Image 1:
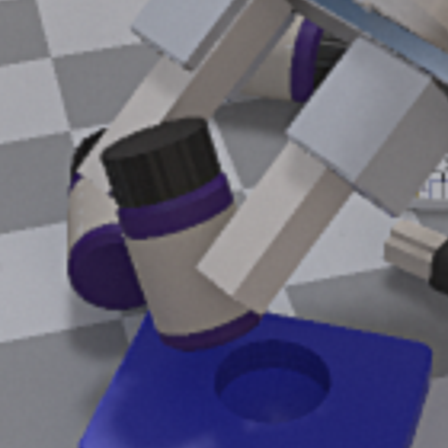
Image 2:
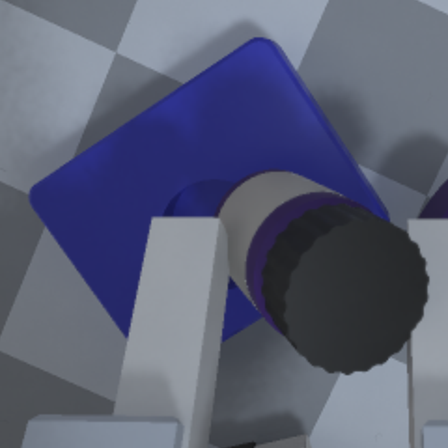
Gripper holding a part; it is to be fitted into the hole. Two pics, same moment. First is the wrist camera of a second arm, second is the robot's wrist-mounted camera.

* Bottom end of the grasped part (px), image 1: (216, 328)
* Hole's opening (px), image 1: (272, 380)
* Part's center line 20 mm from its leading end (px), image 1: (190, 252)
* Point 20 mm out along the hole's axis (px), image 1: (270, 319)
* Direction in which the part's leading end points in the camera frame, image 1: [0.25, 0.87, 0.42]
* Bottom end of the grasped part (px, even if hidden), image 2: (268, 225)
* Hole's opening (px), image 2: (216, 235)
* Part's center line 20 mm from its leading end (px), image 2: (298, 249)
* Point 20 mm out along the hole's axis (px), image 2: (194, 259)
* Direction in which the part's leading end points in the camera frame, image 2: [-0.42, -0.12, 0.90]
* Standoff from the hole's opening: 9.8 mm
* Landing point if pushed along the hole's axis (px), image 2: (274, 216)
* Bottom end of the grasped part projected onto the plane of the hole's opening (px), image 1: (218, 357)

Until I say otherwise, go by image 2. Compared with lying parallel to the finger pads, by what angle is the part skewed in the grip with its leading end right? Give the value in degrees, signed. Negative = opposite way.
-26.3

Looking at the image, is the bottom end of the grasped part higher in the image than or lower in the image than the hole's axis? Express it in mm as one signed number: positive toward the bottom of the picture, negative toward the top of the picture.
-4.9

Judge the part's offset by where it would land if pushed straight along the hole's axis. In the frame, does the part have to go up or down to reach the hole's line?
It has to go down in the frame.

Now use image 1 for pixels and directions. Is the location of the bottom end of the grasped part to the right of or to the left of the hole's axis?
Left
